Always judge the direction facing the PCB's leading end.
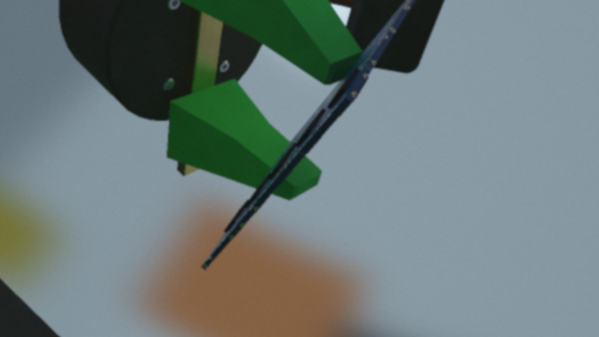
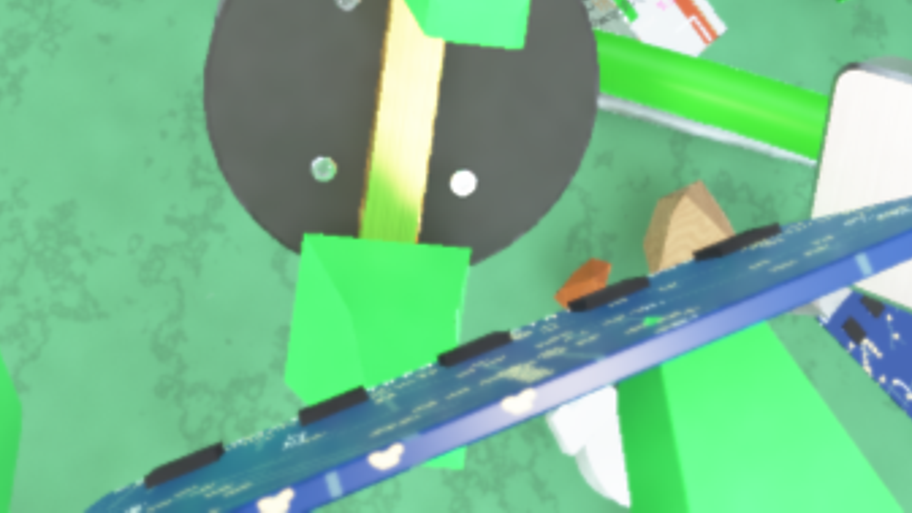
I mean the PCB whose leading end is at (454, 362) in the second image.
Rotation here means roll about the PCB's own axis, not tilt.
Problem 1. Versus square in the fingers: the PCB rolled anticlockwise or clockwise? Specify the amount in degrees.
18.7 degrees clockwise
